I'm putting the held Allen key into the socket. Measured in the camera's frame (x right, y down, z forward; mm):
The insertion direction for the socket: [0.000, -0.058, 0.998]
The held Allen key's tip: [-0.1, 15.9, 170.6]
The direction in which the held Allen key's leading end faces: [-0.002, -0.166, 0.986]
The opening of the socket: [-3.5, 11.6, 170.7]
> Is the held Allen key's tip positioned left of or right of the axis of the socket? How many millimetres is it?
Right, 3.4 mm
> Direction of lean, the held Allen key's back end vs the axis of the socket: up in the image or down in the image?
Down
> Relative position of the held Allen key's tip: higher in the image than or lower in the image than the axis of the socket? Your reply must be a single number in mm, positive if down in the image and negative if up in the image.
4.3
